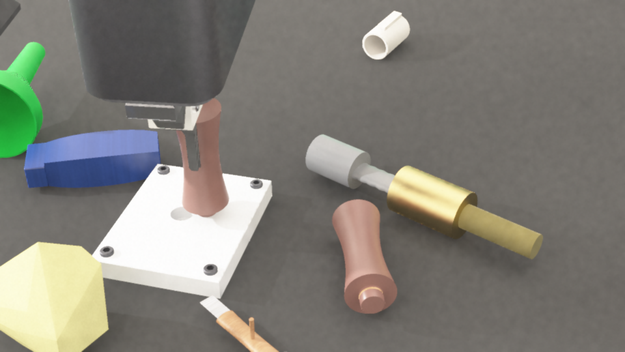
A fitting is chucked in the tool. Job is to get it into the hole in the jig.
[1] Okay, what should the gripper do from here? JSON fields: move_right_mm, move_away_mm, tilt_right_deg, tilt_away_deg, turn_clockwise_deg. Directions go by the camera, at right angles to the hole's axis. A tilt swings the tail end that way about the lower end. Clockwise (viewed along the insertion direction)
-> {"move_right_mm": -10.9, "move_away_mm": 0.4, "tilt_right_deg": 1, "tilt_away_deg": 3, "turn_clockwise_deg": 0}
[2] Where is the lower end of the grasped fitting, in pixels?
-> [206, 210]
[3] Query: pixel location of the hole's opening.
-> [181, 213]
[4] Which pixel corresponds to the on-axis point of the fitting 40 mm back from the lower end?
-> [198, 136]
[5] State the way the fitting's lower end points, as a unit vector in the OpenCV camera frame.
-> [0.01, 0.79, 0.61]
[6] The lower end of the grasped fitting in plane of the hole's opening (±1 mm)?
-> Yes
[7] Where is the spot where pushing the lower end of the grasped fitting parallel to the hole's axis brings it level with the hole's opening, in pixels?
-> [206, 211]
